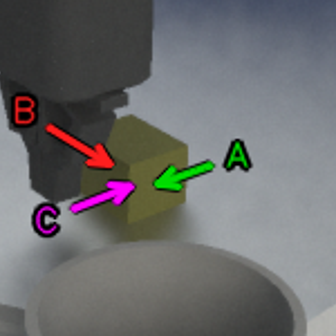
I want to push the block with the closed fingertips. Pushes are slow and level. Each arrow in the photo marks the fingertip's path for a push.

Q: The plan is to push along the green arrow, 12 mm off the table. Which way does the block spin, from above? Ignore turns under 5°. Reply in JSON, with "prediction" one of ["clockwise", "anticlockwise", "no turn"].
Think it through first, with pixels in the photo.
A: The push goes from [209, 165] to [158, 184].
In the photo, it goes mostly left.
The center of mass is at [129, 167]. Projected to the push's height, it's at [129, 172].
The push's line passes below the center of mass.
Pushing left, below the center of mass, turns it clockwise.
Answer: {"prediction": "clockwise"}
